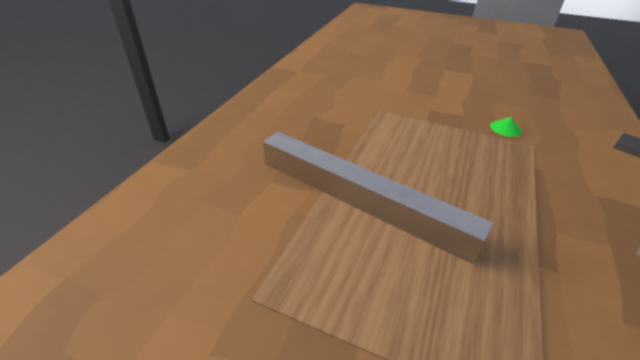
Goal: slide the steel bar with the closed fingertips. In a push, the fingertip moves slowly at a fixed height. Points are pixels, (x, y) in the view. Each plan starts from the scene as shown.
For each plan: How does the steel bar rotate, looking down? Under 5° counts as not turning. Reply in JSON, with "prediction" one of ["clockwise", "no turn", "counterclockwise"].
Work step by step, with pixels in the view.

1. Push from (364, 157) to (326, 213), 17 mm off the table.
Center of mass: (361, 188)
Looking along the push, its line passes 17 mm right of the center of mass.
Pushing on the right turns it counterclockwise.
Answer: {"prediction": "counterclockwise"}

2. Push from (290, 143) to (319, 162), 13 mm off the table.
Center of mass: (361, 188)
The line of the push goes through the center of mass.
That leaves almost no lever to turn it.
Answer: {"prediction": "no turn"}
